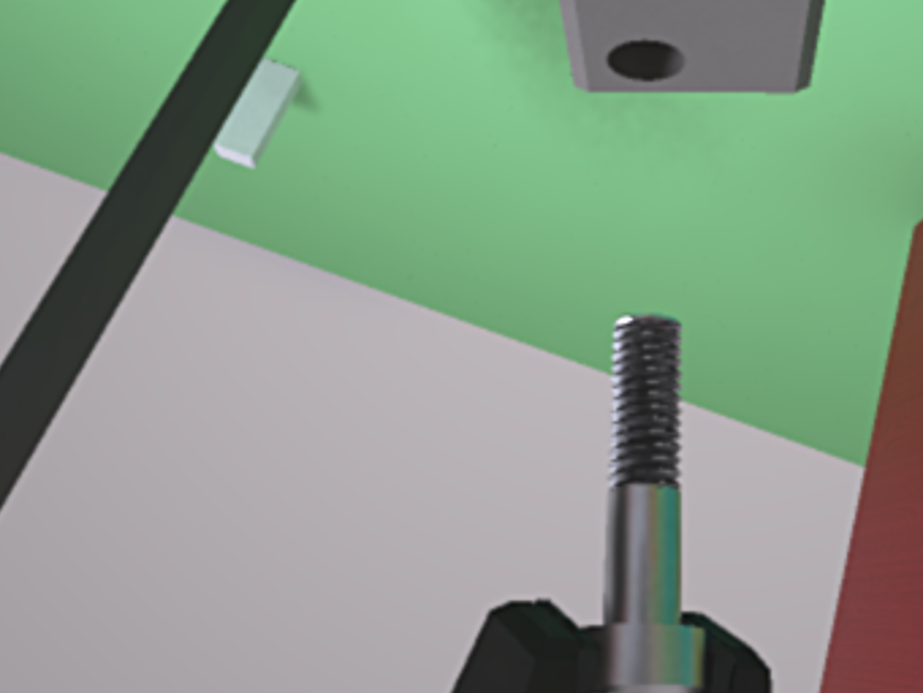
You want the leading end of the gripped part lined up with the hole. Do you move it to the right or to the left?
Left
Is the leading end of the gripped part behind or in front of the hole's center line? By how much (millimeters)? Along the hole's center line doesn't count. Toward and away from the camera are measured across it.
2.9 mm behind
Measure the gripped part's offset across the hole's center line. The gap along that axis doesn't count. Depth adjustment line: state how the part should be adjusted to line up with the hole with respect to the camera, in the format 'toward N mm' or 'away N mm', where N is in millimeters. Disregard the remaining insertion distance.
toward 2.9 mm
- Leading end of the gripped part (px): (648, 323)
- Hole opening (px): (646, 61)
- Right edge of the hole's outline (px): (685, 62)
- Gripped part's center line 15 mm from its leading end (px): (643, 514)
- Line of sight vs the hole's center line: 58.9°
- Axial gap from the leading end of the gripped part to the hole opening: 24.3 mm
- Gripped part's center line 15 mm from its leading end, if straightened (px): (643, 514)
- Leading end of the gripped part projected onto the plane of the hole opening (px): (653, 76)
